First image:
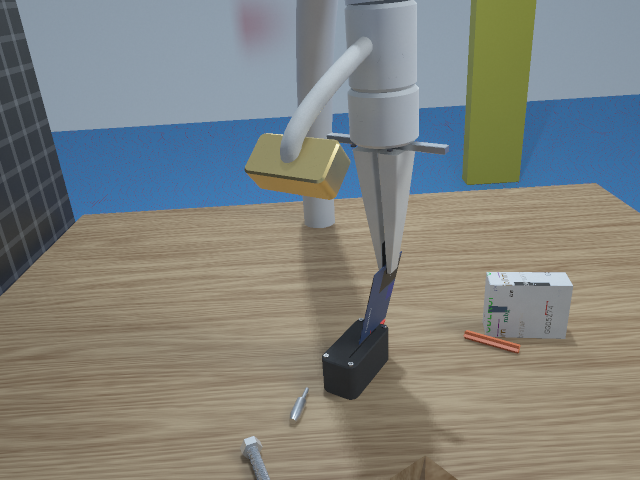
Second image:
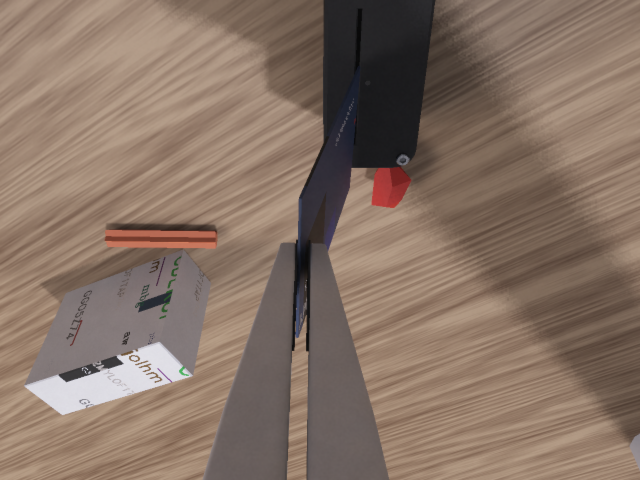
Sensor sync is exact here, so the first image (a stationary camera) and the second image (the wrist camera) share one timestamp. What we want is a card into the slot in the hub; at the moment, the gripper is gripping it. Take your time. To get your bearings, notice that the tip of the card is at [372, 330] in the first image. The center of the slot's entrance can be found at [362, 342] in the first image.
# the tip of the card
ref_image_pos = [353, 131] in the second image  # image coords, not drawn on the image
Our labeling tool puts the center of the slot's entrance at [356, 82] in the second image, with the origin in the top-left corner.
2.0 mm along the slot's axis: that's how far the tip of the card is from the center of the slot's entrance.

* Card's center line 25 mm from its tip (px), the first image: [376, 312]
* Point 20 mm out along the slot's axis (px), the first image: [362, 325]
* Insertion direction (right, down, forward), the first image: [0.06, 0.91, 0.42]
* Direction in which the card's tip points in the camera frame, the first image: [-0.12, 0.83, 0.54]
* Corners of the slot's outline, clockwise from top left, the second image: [358, 11], [362, 11], [355, 143], [352, 143]
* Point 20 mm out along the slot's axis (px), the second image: [359, 108]
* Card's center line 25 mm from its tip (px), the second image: [341, 164]
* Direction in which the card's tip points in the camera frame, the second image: [0.23, -0.61, 0.76]
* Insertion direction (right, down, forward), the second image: [0.00, -0.65, 0.76]
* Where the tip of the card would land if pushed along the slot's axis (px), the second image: [353, 128]
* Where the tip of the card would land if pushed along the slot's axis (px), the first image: [372, 332]
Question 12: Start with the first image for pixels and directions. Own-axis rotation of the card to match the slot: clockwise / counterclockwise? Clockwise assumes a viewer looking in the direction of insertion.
Counterclockwise
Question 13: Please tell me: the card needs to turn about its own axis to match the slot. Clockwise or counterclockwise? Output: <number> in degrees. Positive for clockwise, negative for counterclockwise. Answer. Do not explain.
-2
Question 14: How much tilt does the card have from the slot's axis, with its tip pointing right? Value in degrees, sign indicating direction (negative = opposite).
-11
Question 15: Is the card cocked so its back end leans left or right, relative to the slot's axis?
Right
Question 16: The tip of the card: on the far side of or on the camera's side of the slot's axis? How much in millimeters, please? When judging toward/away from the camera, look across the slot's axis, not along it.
17.1 mm to the far side
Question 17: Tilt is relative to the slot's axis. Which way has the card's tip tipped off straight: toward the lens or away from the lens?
Away from the lens, by 8°.
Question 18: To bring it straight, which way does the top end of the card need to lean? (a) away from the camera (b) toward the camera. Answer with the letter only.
a
